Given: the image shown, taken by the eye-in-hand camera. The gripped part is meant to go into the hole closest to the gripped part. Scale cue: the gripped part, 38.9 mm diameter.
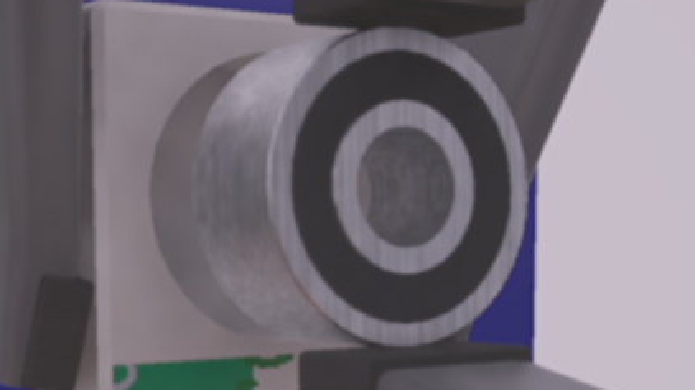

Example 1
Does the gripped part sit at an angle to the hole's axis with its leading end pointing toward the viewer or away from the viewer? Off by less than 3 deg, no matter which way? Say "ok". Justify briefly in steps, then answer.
Leading end at (324, 193)
10 mm back along its center line: (368, 189)
If it were straight, that would be at (368, 189)
The difference has a component of 0.1 px toward the viewer
At about 6.56 px/mm, that's 0.1 / 6.56 = 0.0 mm
Its rear end leans asin(0.0 / 10) = 0° that way
Answer: ok

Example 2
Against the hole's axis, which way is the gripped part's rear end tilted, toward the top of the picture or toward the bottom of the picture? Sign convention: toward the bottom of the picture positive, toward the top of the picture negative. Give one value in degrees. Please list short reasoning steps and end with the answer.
Leading end at (324, 193)
10 mm back along its center line: (368, 189)
If it were straight, that would be at (368, 189)
The difference has a component of 0.0 px toward the top of the picture
At about 8.05 px/mm, that's 0.0 / 8.05 = 0.0 mm
Its rear end leans asin(0.0 / 10) = 0° that way
Answer: 0
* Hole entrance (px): (279, 197)
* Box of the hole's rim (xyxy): [150, 52, 395, 340]
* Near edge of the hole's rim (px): (150, 206)
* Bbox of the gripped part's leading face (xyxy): [192, 43, 441, 342]
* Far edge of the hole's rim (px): (395, 188)
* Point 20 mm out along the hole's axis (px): (365, 191)
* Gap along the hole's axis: 10.8 mm
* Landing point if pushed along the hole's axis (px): (279, 196)
